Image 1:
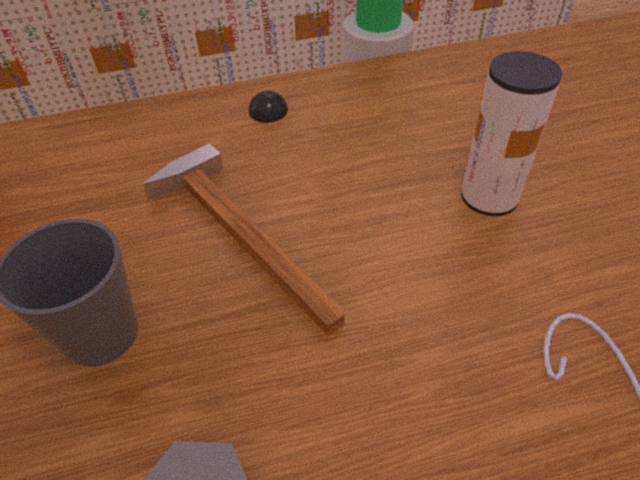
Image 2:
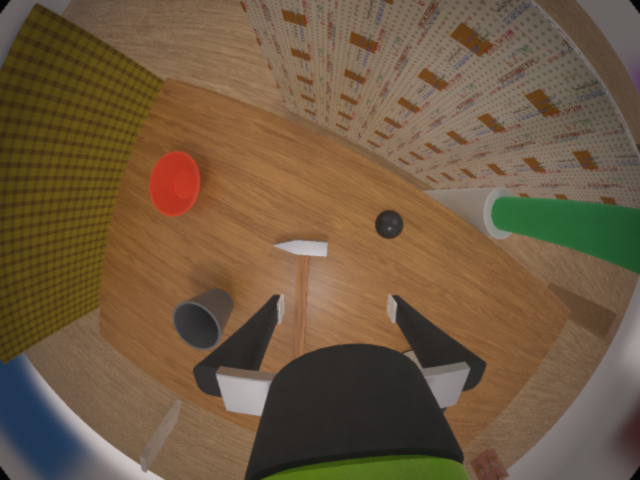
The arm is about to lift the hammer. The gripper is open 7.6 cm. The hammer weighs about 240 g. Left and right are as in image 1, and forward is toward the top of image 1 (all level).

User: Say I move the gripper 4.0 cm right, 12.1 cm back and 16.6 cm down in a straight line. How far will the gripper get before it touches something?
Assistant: All the way
